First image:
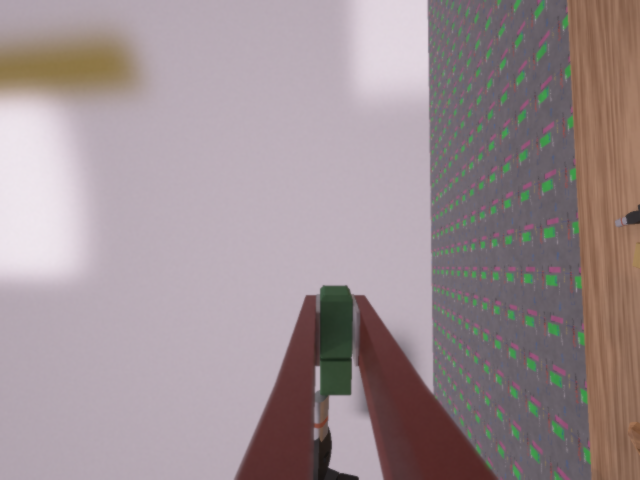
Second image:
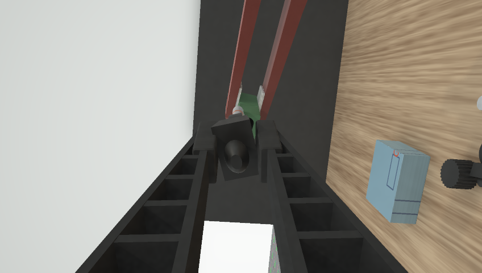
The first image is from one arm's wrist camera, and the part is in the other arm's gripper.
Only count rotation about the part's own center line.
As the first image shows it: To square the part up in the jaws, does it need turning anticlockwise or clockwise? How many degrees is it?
12° anticlockwise

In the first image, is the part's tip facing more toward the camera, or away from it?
Toward

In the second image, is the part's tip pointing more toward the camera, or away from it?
Away
